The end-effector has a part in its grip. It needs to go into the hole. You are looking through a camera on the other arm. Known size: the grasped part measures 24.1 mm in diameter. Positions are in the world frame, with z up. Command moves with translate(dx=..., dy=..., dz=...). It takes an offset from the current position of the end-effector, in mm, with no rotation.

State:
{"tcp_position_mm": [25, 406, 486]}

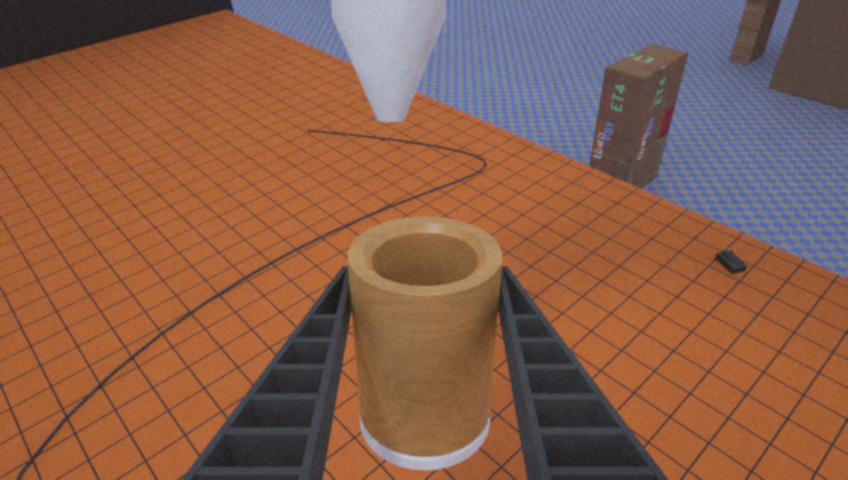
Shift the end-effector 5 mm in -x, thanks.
translate(dx=-5, dy=0, dz=0)
